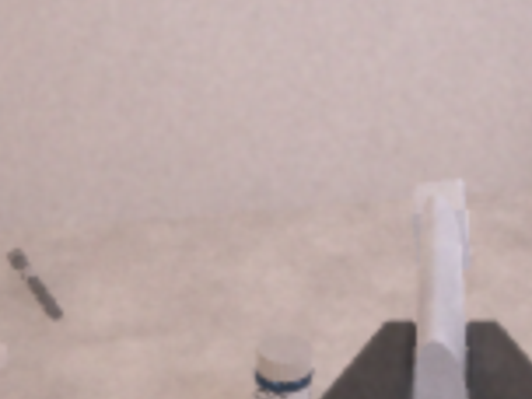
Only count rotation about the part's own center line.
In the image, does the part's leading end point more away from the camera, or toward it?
away
